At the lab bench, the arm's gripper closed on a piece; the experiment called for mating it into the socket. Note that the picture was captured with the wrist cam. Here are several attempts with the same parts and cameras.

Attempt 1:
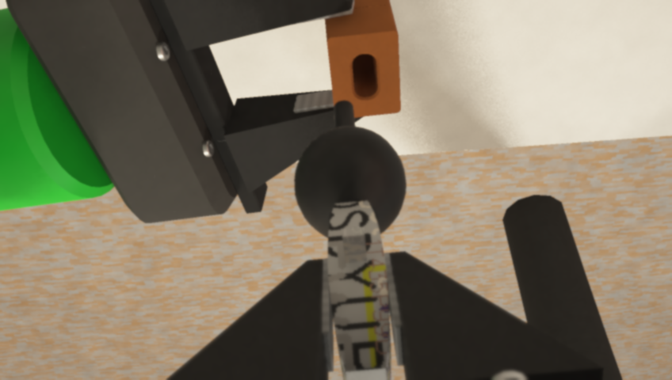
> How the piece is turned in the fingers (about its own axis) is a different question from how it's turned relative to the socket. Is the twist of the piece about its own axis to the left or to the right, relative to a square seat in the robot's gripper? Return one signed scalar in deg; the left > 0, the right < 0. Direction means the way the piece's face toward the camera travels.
0
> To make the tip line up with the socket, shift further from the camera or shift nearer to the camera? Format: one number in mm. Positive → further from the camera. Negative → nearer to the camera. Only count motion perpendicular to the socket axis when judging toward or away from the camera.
1.1
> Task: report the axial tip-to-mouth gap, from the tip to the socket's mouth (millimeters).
19.3 mm

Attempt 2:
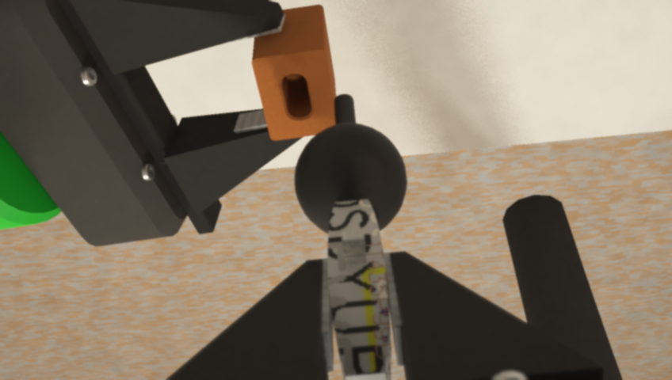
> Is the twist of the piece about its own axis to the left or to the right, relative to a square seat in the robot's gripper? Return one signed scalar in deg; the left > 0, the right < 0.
1
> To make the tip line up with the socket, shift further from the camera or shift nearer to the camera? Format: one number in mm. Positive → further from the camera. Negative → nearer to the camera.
2.0
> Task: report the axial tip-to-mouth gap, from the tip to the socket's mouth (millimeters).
10.1 mm

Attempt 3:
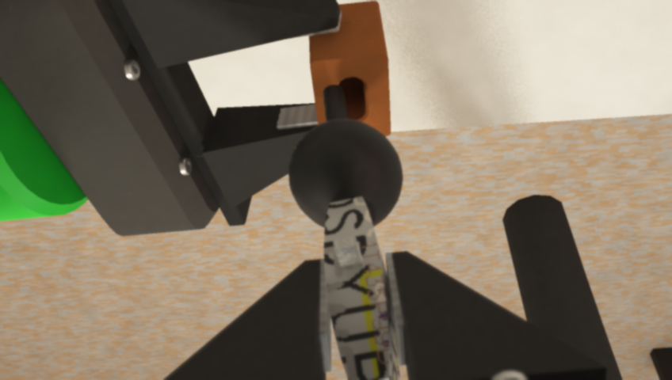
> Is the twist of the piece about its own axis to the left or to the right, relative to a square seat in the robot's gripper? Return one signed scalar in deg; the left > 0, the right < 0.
7
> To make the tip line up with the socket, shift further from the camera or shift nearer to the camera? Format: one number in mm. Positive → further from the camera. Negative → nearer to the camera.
2.8
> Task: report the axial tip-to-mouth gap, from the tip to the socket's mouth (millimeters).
3.4 mm
